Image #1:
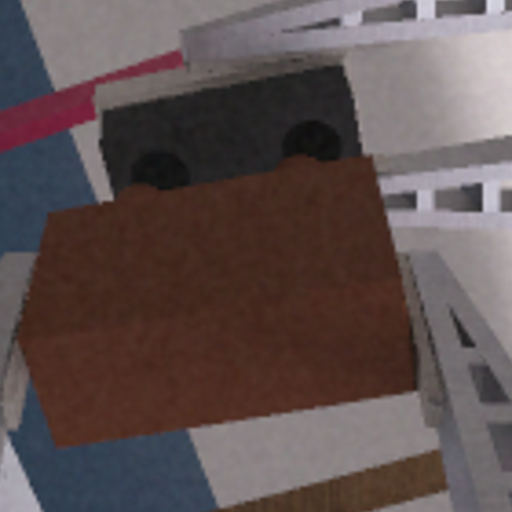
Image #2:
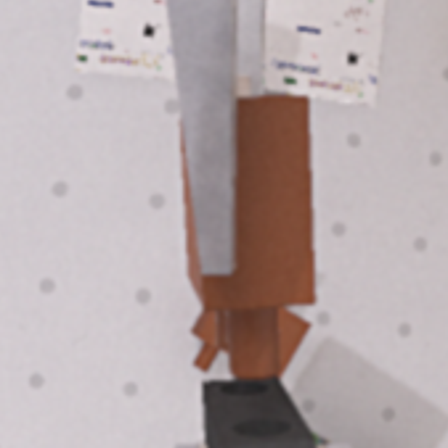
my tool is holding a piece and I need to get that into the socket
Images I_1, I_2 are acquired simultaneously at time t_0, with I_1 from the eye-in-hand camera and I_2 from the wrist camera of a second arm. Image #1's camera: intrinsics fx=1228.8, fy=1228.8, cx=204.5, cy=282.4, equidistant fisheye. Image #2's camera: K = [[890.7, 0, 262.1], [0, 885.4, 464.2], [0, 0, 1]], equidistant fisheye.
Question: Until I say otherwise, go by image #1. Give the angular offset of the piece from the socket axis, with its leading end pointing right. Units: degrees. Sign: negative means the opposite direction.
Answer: +2
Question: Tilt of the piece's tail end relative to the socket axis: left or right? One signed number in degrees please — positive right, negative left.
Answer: -2
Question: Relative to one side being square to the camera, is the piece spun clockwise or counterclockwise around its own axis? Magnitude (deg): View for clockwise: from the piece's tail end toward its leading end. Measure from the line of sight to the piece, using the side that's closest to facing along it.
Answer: counterclockwise, 11°
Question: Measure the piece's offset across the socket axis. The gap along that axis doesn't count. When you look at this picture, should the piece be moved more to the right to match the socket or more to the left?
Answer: right
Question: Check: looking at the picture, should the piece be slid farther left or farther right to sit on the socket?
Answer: Farther right
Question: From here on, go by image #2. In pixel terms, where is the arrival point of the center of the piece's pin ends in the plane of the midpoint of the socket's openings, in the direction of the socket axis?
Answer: [247, 402]
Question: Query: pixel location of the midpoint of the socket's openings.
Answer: [252, 406]
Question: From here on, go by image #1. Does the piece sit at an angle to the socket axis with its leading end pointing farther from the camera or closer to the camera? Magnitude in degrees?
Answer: closer, 1°
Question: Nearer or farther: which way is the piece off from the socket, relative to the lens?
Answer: Farther
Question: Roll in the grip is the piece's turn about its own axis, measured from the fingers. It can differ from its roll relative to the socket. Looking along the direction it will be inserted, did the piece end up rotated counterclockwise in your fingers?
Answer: Yes
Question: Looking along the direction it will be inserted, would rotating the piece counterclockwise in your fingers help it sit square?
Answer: No
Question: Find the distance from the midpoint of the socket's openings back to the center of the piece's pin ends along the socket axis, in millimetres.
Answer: 8 mm
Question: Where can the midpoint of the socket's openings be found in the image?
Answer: [235, 164]
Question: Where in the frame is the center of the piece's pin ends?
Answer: [220, 193]
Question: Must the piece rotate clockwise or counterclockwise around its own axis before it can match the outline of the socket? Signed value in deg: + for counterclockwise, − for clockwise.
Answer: 0
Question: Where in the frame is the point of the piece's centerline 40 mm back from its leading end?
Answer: [220, 340]
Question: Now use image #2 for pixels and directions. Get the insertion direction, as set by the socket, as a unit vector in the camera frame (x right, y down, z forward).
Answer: [0.03, 0.93, 0.35]
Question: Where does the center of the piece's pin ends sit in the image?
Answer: [246, 359]
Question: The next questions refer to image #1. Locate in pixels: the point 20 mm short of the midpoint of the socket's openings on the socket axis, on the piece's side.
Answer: [241, 223]
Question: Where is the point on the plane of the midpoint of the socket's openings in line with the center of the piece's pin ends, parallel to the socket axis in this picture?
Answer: [218, 170]
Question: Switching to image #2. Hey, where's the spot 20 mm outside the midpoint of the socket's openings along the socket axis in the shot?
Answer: [249, 298]
